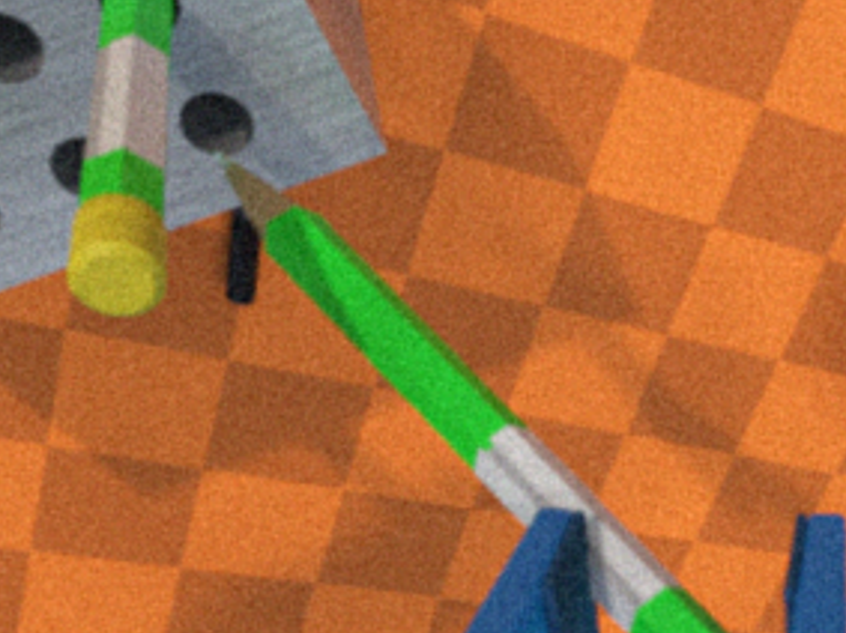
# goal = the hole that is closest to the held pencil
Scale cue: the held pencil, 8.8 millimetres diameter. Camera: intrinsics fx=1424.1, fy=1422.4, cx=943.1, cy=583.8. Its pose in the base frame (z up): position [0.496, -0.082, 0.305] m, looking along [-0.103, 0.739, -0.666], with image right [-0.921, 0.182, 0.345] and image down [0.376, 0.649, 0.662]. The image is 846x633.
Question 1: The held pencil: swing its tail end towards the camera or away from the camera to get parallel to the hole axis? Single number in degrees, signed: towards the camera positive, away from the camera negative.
8

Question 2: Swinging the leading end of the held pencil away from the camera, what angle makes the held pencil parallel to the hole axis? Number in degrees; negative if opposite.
8

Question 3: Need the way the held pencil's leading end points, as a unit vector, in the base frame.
[0.36, -0.34, -0.87]

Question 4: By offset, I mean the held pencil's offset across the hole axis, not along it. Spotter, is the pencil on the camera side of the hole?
Yes

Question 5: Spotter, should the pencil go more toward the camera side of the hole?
No

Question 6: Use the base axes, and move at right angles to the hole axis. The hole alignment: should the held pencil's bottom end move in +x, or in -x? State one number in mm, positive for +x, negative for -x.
0

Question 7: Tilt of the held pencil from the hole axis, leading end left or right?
Left

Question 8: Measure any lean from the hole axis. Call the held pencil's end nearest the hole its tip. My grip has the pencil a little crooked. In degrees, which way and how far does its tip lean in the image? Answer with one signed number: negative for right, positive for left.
29°

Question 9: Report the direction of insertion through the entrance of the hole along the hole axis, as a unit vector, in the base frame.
[0.00, 0.00, -1.00]
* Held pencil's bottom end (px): x=214, y=152
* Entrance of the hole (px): x=217, y=124
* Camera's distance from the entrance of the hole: 24.3 cm
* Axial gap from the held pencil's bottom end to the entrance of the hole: 11 mm
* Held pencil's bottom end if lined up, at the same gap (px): x=217, y=160
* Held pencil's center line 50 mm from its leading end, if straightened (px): x=216, y=348
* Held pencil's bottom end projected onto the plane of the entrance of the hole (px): x=214, y=115
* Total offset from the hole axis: 1 mm
